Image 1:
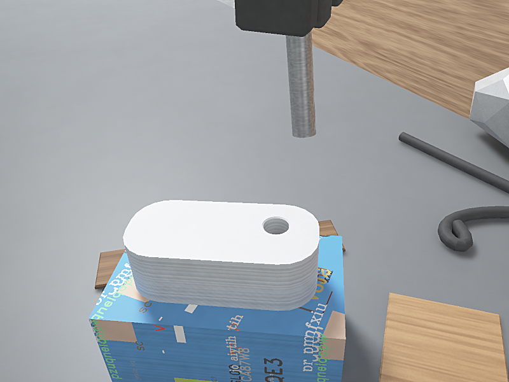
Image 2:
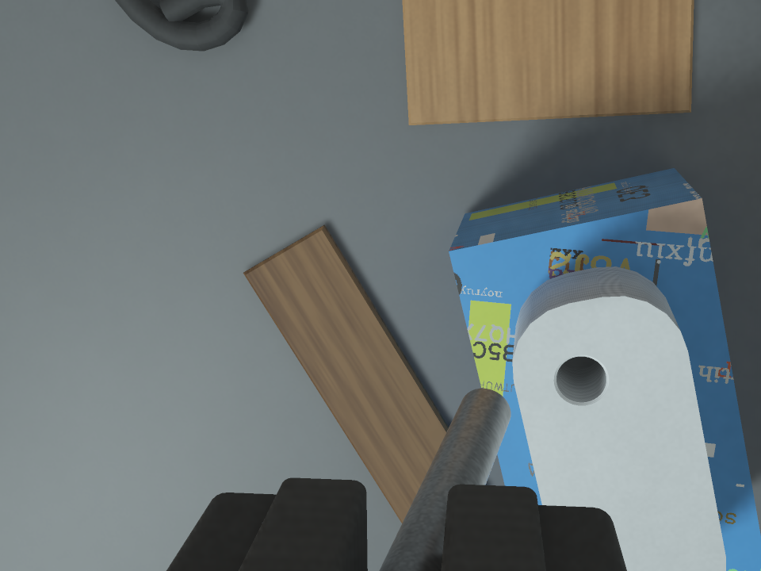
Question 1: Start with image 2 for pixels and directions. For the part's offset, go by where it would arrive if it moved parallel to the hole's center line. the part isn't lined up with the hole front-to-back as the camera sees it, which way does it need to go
back, away from the camera

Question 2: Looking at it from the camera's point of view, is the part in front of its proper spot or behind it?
front

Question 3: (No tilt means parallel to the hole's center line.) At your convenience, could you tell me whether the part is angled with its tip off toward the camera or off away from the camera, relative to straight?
Toward

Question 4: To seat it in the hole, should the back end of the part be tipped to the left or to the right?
right

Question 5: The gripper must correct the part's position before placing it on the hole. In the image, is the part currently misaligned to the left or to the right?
To the left
